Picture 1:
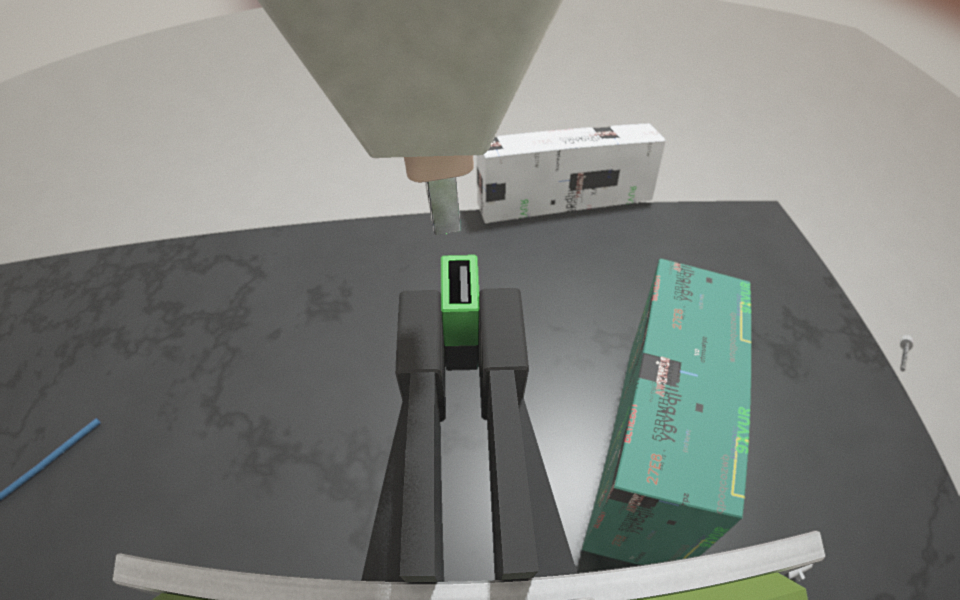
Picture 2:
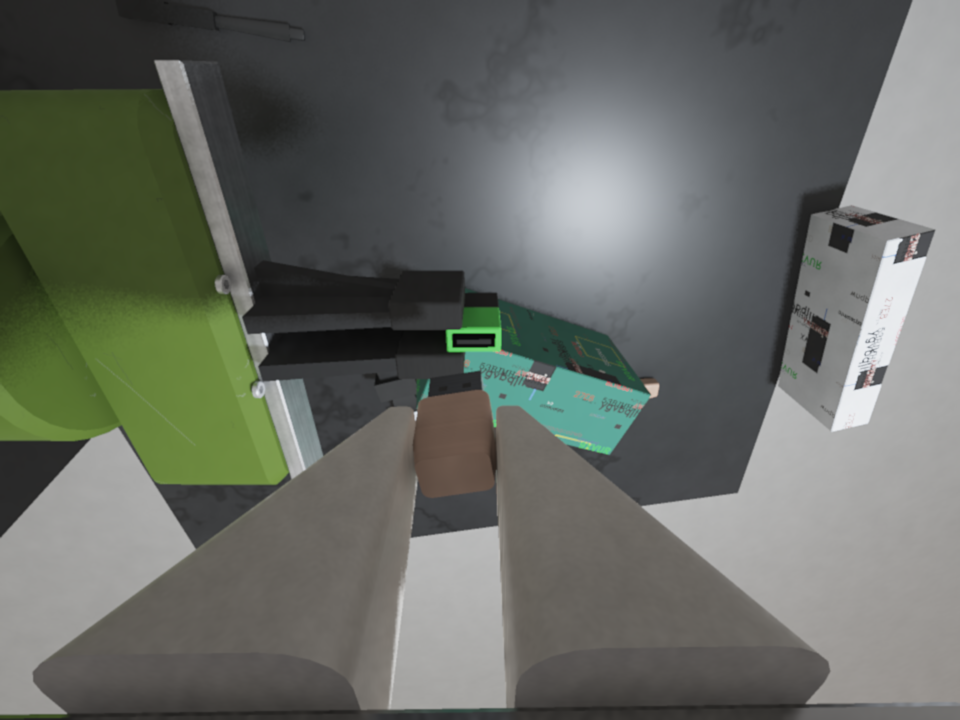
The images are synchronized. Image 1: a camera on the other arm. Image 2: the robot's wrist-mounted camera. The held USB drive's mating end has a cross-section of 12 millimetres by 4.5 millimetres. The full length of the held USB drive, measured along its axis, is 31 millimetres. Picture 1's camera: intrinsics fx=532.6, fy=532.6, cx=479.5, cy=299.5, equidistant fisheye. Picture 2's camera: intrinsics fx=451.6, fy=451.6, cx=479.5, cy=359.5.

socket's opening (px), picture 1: (459, 281)
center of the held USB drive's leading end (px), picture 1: (443, 210)
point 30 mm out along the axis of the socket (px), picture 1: (457, 167)
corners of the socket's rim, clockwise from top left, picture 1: (448, 259), (470, 259), (472, 304), (448, 304)
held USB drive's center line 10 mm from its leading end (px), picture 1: (437, 164)
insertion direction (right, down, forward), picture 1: [-0.01, 0.62, 0.79]
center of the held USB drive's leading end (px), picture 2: (456, 381)
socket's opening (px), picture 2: (473, 340)
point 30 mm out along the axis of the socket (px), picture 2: (473, 407)
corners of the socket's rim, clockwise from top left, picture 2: (451, 333), (495, 332), (495, 347), (452, 348)
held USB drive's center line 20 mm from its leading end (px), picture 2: (455, 436)
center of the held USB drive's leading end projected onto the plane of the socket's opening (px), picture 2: (459, 332)
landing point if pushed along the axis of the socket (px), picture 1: (447, 295)

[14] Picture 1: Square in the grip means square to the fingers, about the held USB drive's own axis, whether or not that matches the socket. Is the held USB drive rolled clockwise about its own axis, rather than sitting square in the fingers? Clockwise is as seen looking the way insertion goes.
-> no

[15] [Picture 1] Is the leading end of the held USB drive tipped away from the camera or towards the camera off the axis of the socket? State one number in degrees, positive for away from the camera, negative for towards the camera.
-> -2

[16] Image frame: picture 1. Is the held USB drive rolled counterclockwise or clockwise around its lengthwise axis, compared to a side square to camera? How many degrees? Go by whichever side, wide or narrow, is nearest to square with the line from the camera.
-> 4° counterclockwise

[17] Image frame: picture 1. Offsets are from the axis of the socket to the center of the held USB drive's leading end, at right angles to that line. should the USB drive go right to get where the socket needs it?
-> yes

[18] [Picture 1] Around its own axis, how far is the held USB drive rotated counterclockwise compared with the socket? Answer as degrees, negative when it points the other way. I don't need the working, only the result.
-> 8

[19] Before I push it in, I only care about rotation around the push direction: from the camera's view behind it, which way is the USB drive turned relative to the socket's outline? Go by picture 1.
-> Counterclockwise

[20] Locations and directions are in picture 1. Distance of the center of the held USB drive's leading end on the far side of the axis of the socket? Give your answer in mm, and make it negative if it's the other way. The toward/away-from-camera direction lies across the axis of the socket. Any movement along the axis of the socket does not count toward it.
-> -3.8

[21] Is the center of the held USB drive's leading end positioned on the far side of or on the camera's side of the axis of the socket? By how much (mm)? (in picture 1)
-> 3.8 mm to the camera's side

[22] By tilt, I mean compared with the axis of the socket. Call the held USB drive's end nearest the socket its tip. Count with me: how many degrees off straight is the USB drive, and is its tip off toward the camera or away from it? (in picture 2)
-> 3 degrees, away from the camera.

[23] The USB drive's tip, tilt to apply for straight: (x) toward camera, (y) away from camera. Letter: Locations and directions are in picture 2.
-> x
